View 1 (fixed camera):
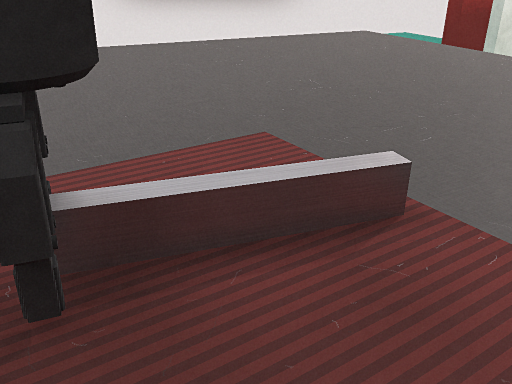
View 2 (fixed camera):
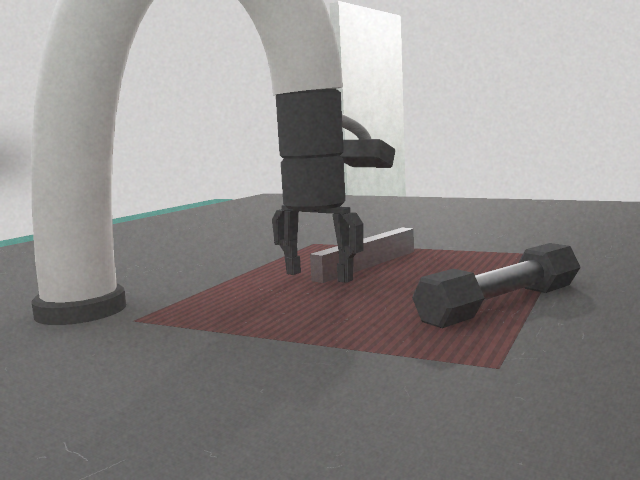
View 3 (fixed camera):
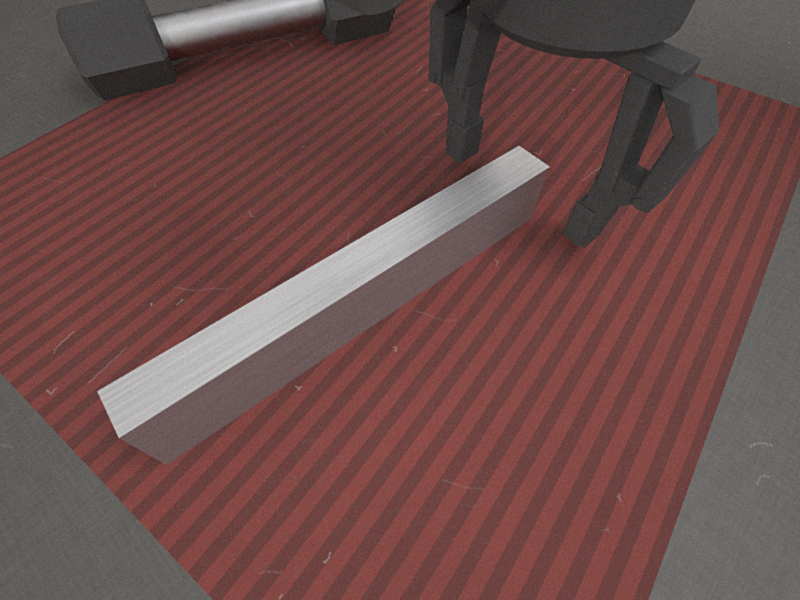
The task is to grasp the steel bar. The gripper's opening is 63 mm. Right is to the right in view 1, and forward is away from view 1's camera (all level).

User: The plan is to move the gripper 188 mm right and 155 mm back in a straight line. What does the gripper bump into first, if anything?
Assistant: The steel bar
